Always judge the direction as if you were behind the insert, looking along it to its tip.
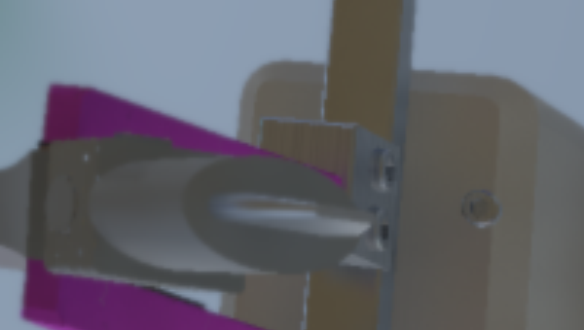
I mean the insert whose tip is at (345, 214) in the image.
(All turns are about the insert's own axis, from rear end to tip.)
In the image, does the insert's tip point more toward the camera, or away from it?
toward

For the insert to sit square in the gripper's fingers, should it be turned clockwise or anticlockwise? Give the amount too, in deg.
anticlockwise, 4°
